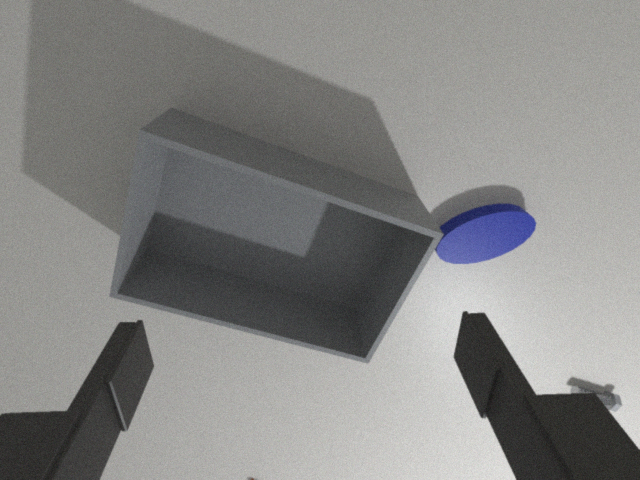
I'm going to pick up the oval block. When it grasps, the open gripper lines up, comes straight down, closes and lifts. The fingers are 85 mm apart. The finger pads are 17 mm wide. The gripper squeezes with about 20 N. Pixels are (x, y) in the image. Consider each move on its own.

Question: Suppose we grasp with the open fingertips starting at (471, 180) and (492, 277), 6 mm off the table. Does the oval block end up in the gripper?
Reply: Yes.

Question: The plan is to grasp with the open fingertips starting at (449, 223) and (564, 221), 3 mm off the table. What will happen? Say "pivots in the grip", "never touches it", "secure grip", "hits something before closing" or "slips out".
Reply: hits something before closing

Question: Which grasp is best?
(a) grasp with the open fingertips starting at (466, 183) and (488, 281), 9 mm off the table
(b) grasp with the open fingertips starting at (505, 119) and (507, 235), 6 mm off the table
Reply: (a)
